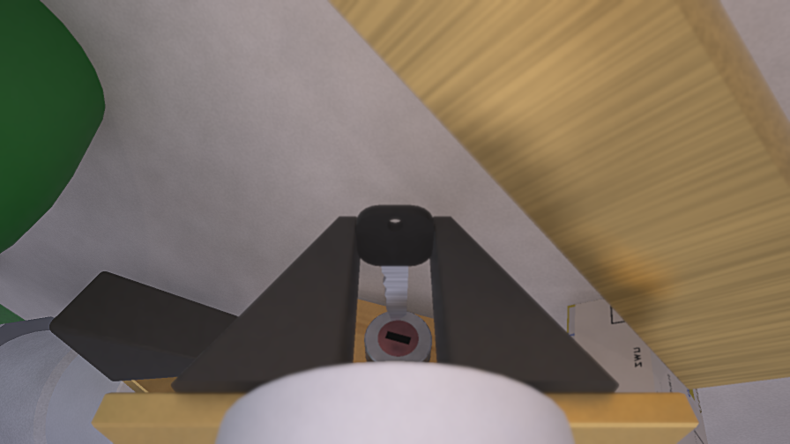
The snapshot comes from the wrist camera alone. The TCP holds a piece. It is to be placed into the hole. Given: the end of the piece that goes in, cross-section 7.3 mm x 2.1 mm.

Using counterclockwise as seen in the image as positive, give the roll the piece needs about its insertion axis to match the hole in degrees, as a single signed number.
-17

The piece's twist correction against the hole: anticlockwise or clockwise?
The twist correction is clockwise.

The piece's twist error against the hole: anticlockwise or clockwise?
The twist error is anticlockwise.

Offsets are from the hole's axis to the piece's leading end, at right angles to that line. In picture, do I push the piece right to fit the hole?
Yes

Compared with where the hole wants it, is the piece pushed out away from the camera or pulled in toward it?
Pushed out

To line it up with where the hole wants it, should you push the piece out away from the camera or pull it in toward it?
Pull in

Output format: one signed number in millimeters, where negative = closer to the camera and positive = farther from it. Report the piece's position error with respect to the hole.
1.4
